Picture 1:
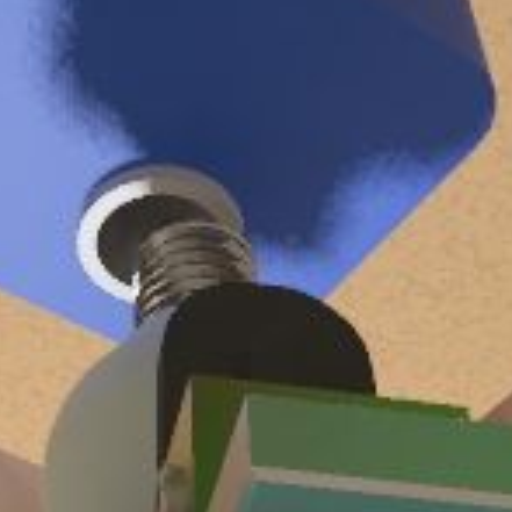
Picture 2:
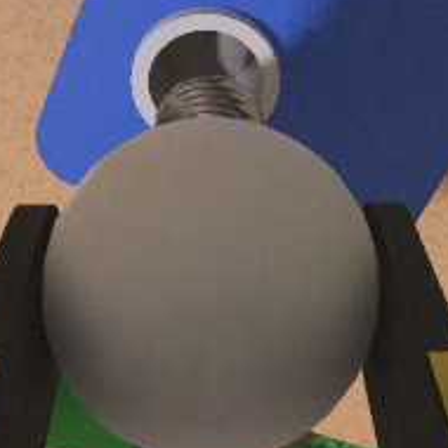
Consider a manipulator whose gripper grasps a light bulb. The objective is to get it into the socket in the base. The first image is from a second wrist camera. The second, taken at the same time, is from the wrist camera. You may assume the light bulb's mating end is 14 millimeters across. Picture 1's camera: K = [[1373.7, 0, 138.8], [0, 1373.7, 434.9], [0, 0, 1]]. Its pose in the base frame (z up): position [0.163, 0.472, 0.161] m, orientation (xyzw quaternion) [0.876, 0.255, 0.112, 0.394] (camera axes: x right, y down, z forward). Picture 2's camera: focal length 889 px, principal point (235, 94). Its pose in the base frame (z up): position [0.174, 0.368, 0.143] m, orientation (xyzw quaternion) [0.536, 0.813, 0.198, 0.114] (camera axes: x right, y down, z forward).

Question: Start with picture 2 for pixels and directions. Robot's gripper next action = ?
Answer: Move the light bulb 1 mm left and 4 mm toward the camera. Then guide it straight in.
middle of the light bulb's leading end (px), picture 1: (195, 263)
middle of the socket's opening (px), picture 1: (160, 245)
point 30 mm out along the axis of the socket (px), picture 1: (161, 443)
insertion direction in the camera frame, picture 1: [0.01, -0.75, 0.66]
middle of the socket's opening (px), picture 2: (205, 83)
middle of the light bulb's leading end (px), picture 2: (209, 122)
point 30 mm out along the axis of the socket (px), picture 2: (204, 218)
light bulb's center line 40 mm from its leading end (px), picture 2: (212, 343)
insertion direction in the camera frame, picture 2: [-0.03, -0.44, 0.90]
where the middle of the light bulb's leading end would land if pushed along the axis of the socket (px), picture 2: (209, 111)
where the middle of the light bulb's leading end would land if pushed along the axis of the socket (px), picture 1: (195, 246)
